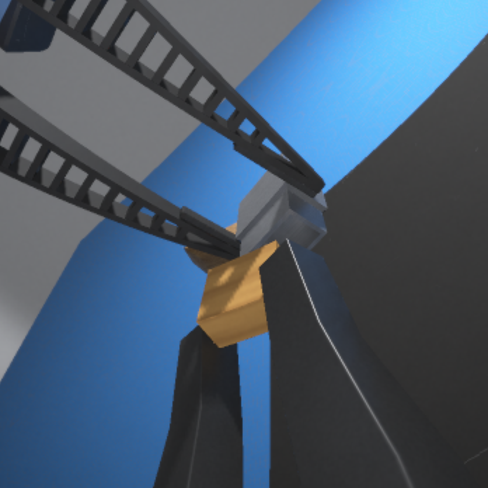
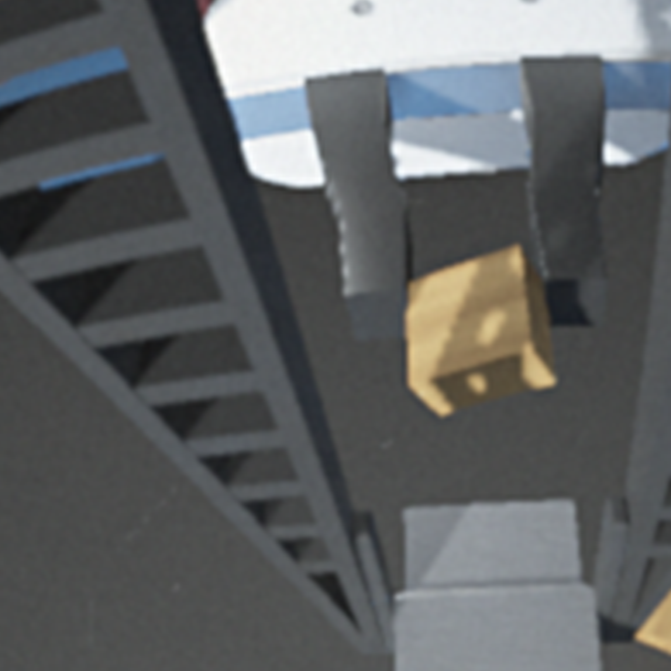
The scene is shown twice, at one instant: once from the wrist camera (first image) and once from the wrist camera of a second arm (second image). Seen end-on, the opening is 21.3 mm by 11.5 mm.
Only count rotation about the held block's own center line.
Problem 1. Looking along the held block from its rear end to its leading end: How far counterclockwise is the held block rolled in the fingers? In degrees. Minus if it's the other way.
-23
